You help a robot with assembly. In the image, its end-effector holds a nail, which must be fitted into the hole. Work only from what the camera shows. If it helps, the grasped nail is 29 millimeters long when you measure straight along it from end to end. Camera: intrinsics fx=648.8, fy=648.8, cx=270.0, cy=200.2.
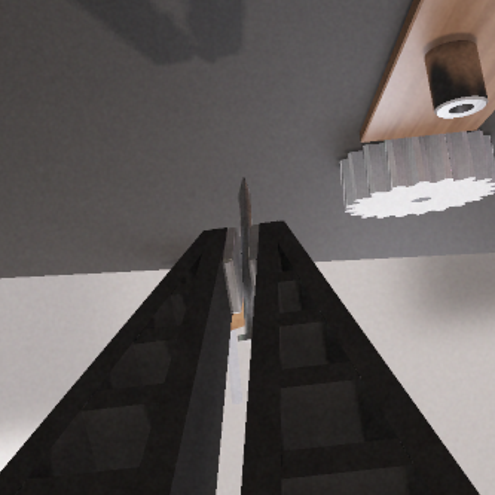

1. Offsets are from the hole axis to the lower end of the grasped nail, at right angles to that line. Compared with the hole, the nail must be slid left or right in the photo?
Right

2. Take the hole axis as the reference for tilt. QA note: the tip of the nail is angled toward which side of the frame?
Right

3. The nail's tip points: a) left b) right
b

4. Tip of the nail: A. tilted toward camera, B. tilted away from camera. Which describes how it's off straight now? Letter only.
B

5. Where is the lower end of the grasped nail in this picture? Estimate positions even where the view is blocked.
(243, 177)

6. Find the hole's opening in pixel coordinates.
(461, 108)

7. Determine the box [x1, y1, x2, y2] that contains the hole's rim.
[448, 103, 474, 113]

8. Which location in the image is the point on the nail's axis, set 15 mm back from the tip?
(247, 257)

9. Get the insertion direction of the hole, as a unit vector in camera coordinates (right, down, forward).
[-0.11, -0.97, 0.23]

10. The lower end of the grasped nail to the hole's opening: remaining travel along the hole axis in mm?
6.6 mm

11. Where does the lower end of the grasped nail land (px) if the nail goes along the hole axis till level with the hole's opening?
(239, 143)

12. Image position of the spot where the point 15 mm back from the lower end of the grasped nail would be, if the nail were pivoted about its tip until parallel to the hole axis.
(252, 258)
